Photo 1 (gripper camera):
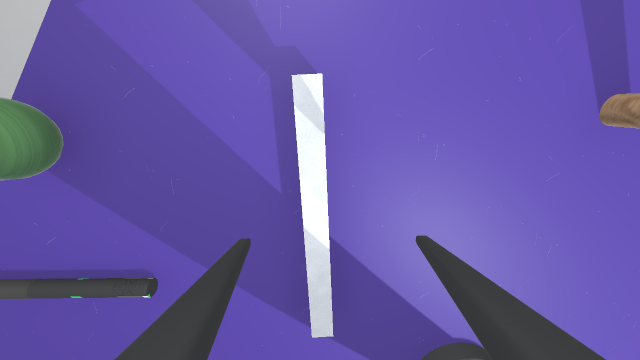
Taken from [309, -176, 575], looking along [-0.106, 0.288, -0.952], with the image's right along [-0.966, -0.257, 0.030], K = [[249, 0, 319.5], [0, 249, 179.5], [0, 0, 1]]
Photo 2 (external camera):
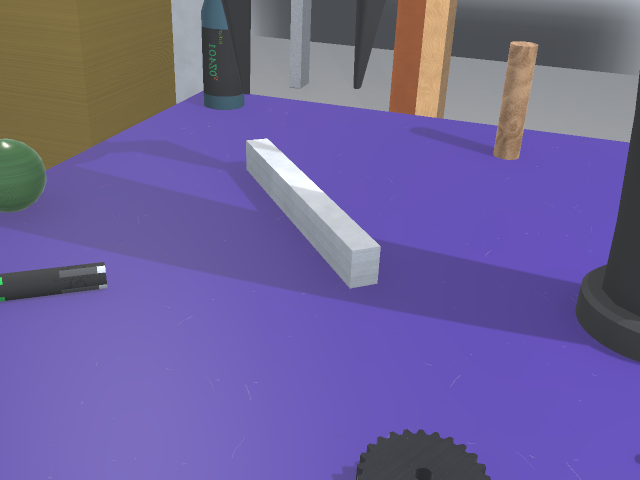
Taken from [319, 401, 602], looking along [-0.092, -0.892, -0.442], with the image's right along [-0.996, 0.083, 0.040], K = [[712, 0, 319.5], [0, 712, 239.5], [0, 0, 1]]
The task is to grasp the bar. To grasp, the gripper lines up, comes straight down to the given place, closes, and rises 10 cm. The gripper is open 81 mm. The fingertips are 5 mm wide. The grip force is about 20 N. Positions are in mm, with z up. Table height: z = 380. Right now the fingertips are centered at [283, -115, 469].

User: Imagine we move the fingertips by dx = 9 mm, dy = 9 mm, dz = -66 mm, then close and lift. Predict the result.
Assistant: It's held firmly, and lifts cleanly.

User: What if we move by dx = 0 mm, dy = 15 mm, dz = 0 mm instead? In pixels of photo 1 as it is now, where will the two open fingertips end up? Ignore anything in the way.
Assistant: [245, 266] and [405, 263]

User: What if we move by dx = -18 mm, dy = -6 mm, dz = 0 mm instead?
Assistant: [289, 239] and [453, 236]

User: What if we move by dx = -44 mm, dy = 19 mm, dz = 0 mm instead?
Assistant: [327, 289] and [478, 286]
